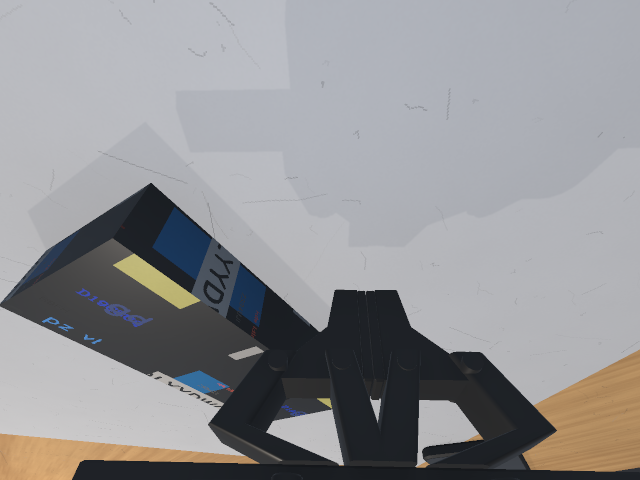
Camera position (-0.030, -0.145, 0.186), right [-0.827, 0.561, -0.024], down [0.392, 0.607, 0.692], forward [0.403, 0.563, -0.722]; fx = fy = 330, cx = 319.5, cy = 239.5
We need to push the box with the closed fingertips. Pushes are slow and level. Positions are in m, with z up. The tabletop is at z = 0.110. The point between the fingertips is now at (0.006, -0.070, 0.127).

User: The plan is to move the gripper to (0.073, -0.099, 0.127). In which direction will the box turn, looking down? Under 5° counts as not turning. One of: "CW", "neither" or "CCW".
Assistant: CCW

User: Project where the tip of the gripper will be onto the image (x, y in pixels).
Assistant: (145, 322)
